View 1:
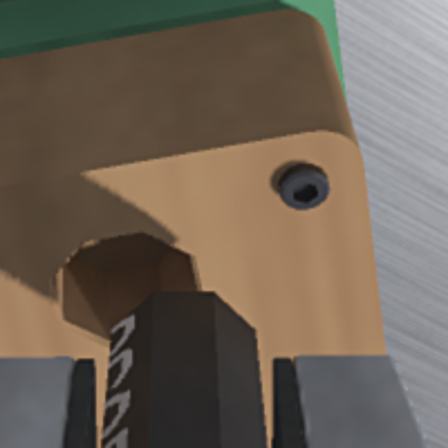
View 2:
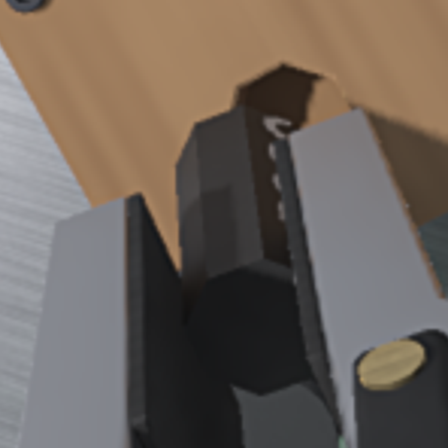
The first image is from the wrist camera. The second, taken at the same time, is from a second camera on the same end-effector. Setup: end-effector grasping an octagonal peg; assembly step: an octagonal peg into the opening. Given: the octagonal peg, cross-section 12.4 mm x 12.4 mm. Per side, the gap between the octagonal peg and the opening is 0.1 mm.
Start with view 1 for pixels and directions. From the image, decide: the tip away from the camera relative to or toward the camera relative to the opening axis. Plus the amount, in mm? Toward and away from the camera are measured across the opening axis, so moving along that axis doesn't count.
toward, 0.2 mm
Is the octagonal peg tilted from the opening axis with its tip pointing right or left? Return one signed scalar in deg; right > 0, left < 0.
4
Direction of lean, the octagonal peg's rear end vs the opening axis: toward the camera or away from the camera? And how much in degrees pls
toward, 19°
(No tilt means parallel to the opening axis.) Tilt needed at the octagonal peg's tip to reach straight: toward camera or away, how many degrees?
Toward, 19°
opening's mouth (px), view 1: (126, 291)
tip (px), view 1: (183, 357)
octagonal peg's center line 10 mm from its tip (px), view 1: (184, 421)
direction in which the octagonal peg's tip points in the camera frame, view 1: [0.00, -0.21, 0.98]
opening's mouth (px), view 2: (292, 130)
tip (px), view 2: (242, 166)
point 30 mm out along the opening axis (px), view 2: (252, 194)
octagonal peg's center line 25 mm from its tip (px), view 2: (258, 298)
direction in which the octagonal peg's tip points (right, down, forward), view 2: [0.03, -0.32, 0.95]
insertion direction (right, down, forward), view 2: [0.23, -0.06, 0.97]
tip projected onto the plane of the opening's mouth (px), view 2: (253, 149)
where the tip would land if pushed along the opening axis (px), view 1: (175, 284)
